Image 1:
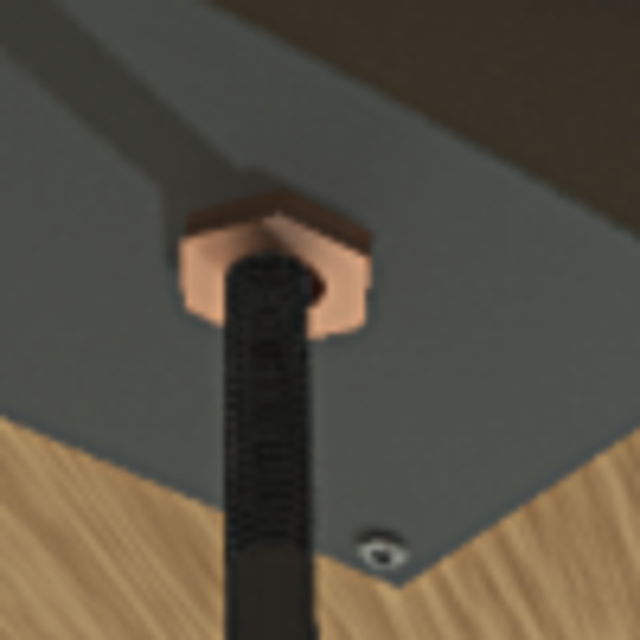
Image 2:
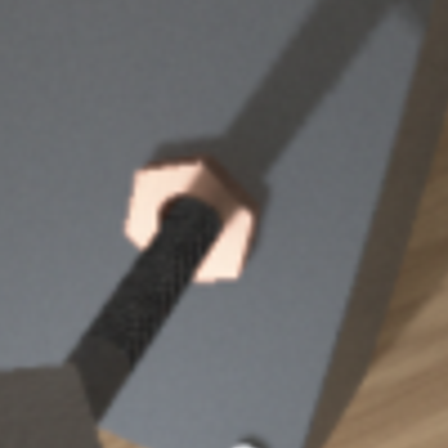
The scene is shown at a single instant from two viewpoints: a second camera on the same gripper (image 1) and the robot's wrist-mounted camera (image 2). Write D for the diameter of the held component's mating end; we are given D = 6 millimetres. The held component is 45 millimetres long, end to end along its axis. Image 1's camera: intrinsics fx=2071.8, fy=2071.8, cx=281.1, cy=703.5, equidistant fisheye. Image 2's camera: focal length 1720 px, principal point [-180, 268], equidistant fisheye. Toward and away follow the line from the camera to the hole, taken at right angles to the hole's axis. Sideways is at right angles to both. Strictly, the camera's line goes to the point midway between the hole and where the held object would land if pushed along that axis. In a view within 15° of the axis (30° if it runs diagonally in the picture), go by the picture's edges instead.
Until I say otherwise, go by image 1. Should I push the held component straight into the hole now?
No. Swing the held component's rear end 7° left, pivoting on its leading end. Move the held component 0.6 mm right and 1.5 mm to the far side. Then push it straight in.
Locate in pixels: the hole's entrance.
[274, 283]
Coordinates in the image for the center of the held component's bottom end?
[266, 274]
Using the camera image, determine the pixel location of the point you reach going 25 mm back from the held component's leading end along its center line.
[270, 596]
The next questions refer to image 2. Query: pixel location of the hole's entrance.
[187, 224]
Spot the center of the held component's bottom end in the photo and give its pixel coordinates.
[197, 220]
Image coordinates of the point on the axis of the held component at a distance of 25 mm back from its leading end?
[93, 374]
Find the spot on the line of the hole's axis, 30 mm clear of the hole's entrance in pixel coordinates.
[55, 376]
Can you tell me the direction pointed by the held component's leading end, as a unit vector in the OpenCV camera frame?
[0.52, -0.58, 0.63]
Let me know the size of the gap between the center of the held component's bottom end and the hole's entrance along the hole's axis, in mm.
0.5 mm
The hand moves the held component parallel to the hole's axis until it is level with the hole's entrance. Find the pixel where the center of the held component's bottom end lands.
[199, 218]
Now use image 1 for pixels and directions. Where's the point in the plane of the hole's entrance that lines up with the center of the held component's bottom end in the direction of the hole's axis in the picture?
[267, 269]
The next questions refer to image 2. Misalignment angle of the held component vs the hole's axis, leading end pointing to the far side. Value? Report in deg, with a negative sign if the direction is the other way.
-6
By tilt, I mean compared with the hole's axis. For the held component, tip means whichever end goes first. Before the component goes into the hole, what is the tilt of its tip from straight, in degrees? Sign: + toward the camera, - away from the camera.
+6°
